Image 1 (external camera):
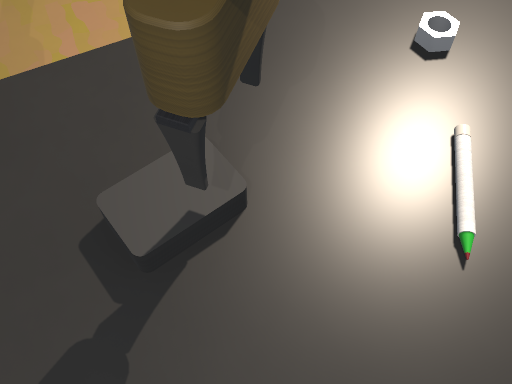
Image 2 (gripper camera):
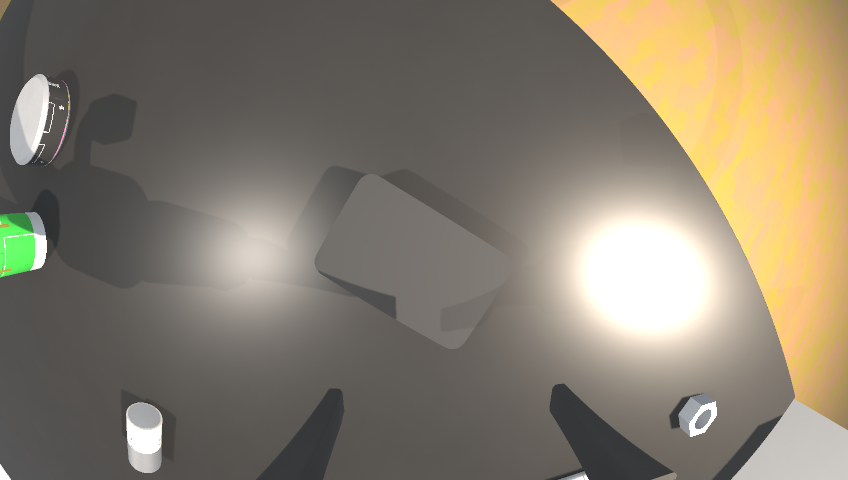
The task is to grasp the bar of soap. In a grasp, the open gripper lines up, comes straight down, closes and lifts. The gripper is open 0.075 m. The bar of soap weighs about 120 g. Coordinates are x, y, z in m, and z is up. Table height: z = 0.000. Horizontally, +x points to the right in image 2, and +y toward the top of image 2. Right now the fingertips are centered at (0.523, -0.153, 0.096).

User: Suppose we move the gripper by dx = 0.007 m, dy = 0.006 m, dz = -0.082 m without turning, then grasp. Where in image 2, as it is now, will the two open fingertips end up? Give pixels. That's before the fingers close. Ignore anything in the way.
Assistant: (383, 317) and (514, 315)

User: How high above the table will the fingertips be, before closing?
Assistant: 0.014 m

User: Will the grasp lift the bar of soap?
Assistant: No.

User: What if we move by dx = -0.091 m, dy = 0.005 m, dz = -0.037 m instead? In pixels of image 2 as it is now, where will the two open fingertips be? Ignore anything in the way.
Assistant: (190, 336) and (324, 349)

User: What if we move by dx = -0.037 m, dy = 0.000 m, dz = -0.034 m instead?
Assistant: (279, 358) and (443, 364)

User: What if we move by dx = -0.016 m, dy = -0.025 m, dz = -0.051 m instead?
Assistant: (336, 391) and (482, 392)

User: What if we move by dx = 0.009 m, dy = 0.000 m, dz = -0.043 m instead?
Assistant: (379, 354) and (537, 351)
